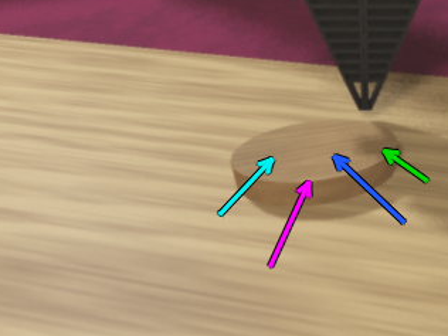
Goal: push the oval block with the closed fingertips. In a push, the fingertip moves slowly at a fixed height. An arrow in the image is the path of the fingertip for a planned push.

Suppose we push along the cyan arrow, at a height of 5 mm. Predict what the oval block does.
It slides, and turns clockwise by about 25° (seen from above).
